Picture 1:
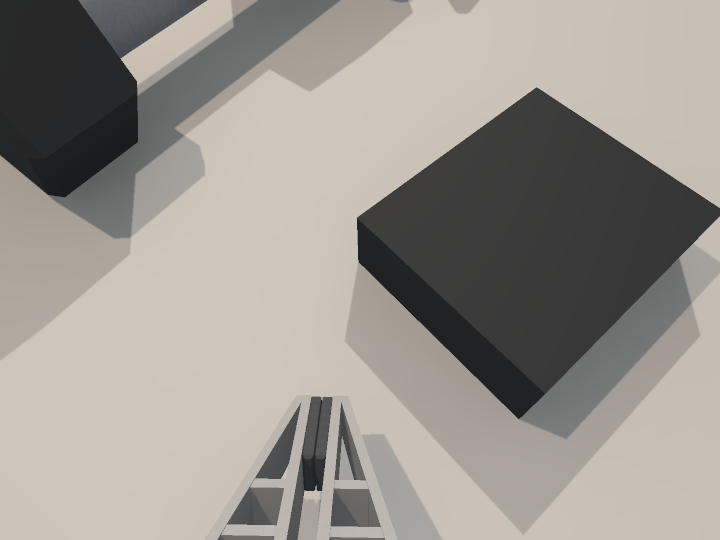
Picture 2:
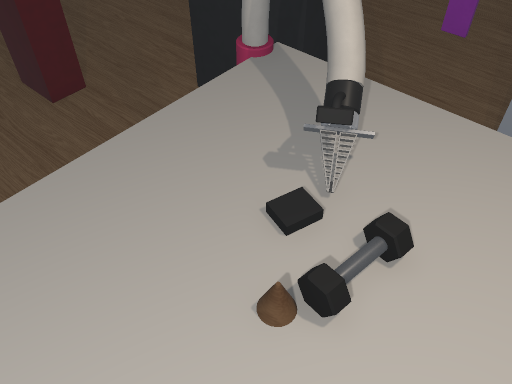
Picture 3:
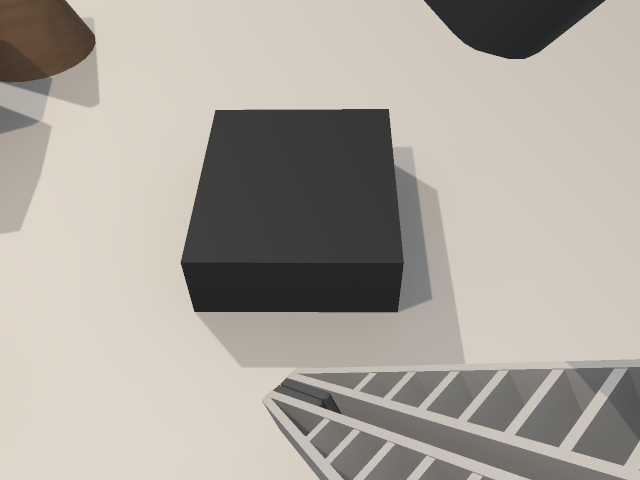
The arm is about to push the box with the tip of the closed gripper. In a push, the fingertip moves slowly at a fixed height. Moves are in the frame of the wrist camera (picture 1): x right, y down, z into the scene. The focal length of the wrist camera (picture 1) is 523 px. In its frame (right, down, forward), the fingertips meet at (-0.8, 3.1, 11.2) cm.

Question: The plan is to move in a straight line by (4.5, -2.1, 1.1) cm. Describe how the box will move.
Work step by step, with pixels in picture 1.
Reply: The push goes from (322, 412) to (519, 311).
In picture 1, it goes mostly right.
The center of mass is at (528, 238). Projected to the push's height, it's at (532, 229).
The push's line passes below the center of mass.
Pushing right, below the center of mass, turns it counterclockwise.
Answer: It slides, and turns counterclockwise by about 15° (seen from above).

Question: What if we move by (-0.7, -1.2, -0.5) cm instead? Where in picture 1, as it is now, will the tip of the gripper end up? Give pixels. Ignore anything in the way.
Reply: (288, 358)

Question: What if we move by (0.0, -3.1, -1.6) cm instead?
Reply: (316, 265)
